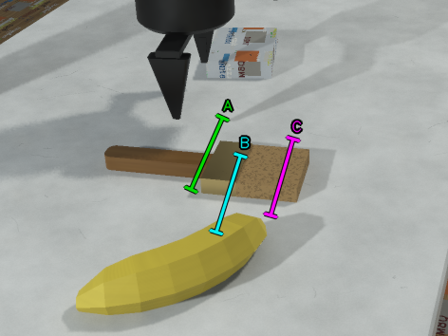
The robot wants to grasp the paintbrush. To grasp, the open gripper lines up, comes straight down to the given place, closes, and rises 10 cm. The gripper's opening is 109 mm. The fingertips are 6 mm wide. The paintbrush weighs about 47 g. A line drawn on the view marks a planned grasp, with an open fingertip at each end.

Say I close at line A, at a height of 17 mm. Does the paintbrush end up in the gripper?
No.
